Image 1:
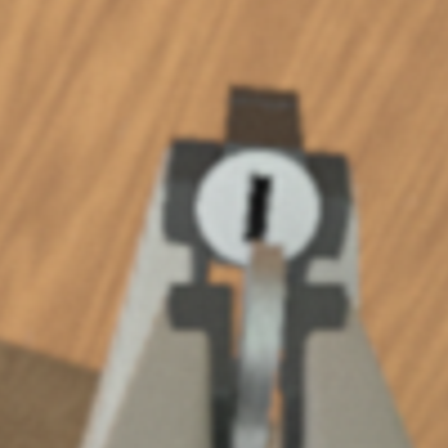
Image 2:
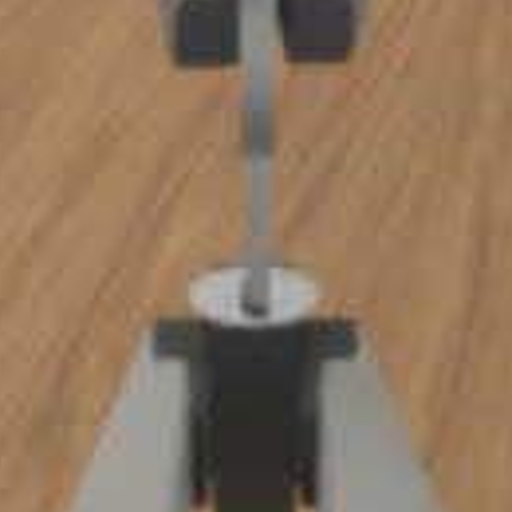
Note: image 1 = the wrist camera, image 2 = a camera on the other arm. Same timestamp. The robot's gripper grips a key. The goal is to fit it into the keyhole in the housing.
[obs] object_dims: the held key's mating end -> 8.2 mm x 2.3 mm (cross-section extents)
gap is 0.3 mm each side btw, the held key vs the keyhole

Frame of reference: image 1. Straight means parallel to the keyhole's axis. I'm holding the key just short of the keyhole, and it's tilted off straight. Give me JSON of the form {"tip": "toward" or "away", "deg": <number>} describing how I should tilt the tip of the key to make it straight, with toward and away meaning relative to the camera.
{"tip": "toward", "deg": 4}
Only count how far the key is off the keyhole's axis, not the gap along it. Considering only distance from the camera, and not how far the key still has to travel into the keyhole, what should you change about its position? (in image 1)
Move it closer to the camera
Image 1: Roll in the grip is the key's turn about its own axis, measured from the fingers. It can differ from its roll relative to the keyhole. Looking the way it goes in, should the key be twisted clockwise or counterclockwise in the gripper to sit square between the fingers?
It should be twisted counterclockwise in the gripper.
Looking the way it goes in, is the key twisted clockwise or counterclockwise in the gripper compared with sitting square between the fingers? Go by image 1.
It's twisted clockwise in the gripper.
